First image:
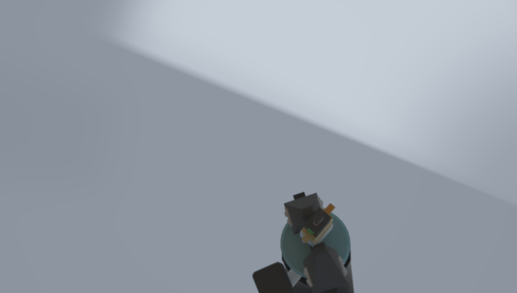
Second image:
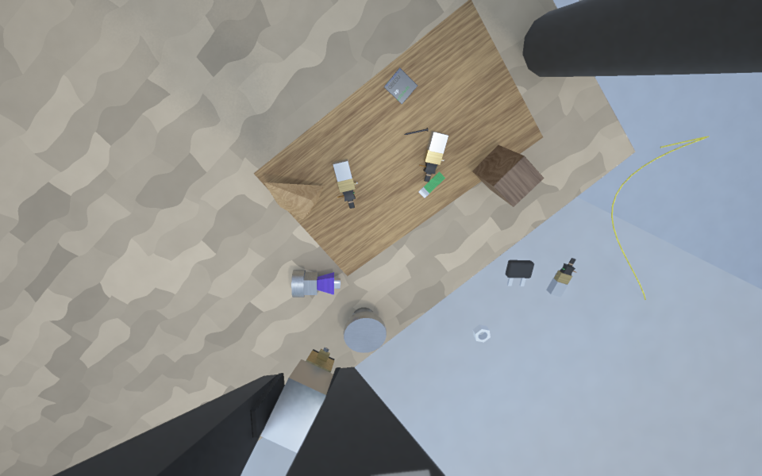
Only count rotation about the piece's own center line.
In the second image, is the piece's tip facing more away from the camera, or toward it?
Away
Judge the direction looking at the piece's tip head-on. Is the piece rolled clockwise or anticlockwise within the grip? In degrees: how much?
Anticlockwise, 31°
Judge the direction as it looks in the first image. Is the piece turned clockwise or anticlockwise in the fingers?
Anticlockwise
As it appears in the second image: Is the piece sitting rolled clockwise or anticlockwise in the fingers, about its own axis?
Clockwise
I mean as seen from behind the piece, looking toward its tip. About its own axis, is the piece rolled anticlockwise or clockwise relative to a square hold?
Clockwise
